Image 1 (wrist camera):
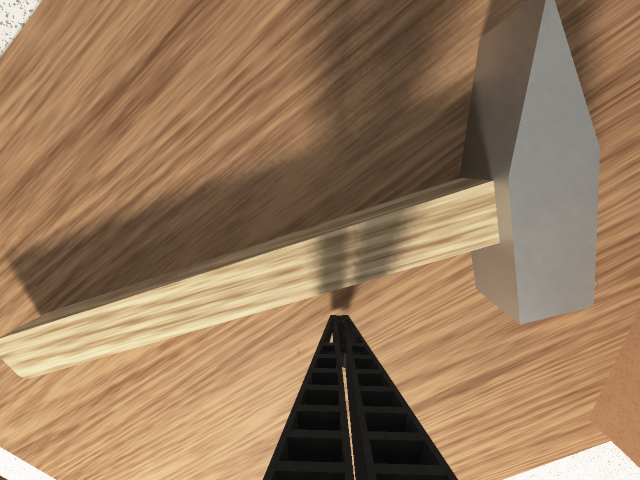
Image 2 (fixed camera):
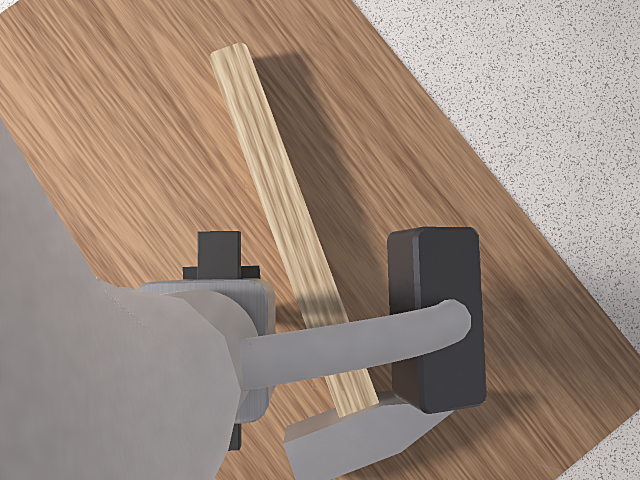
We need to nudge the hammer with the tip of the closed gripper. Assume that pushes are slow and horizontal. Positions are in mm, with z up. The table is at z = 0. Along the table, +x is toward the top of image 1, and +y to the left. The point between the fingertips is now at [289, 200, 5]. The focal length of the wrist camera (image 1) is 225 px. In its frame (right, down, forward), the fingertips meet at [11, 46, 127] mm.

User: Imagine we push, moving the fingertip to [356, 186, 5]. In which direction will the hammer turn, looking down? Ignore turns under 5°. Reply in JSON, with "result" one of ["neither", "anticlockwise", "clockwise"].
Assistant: {"result": "clockwise"}
